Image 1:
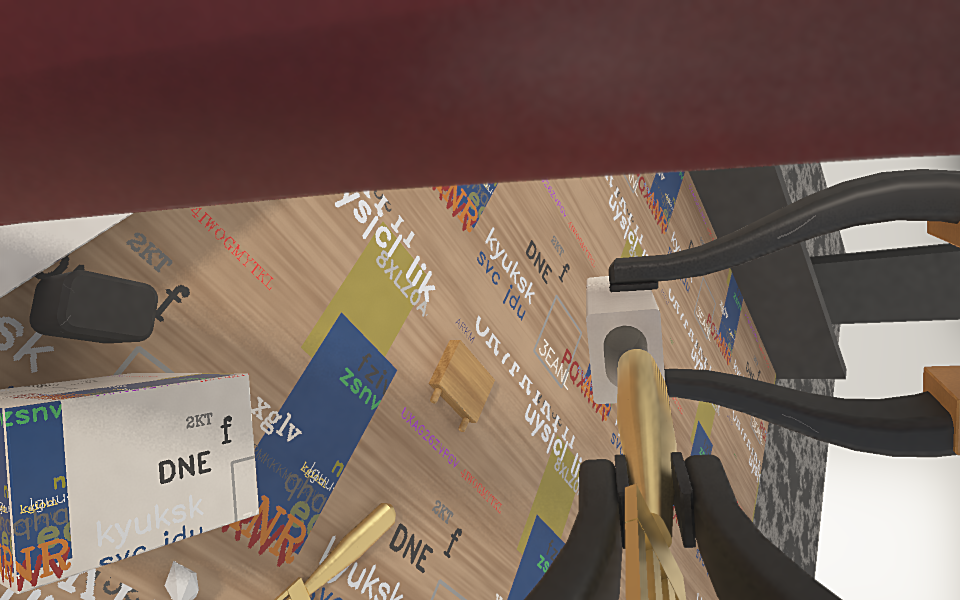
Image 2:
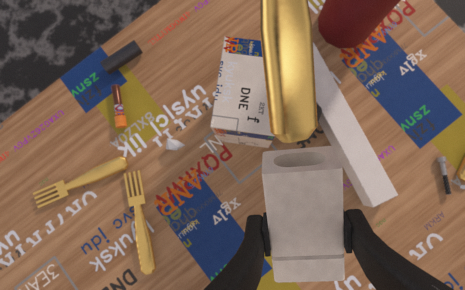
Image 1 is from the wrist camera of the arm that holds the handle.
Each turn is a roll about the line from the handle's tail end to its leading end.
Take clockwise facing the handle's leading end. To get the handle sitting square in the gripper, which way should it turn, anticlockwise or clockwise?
anticlockwise
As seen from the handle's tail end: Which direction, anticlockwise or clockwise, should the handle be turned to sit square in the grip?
clockwise
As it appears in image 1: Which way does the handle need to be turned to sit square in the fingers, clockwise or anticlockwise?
clockwise
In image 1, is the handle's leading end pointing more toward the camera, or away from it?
away
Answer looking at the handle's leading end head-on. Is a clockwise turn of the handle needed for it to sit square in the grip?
no
